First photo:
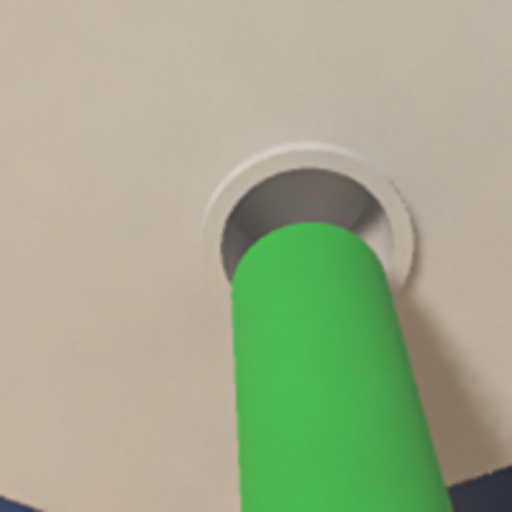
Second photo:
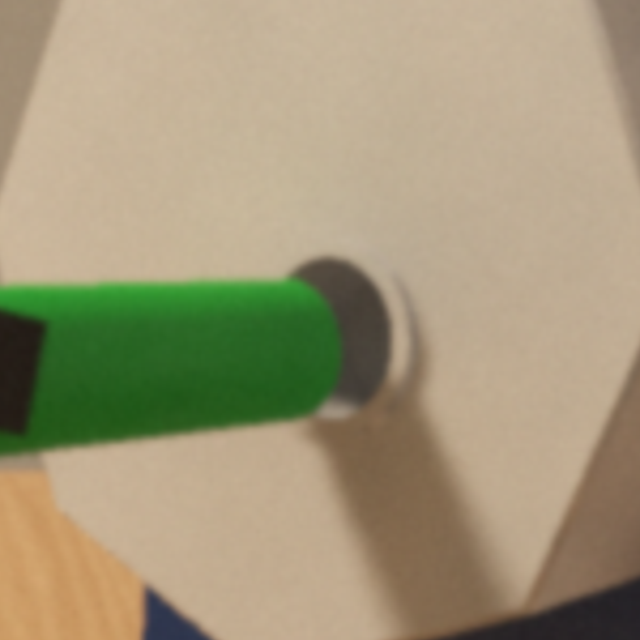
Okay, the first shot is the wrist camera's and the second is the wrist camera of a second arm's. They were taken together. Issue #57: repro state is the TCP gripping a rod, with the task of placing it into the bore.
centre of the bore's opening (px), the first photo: (307, 247)
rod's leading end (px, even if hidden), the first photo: (309, 289)
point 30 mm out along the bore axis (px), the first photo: (327, 369)
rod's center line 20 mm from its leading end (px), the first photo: (322, 375)
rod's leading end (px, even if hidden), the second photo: (289, 349)
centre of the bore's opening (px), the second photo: (327, 337)
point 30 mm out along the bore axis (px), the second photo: (202, 346)
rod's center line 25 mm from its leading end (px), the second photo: (181, 357)
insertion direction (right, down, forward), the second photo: [0.57, -0.03, 0.82]
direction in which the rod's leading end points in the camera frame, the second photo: [0.57, -0.03, 0.82]
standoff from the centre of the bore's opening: 9.0 mm
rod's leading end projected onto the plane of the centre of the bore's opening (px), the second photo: (325, 347)
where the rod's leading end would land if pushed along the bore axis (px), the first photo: (303, 256)
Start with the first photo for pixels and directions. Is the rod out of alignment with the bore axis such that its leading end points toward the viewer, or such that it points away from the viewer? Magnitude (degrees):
0°
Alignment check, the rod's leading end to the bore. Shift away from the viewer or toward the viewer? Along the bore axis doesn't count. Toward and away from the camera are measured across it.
toward
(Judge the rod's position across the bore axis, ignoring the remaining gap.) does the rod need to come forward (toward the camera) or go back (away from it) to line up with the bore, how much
forward, 1.5 mm
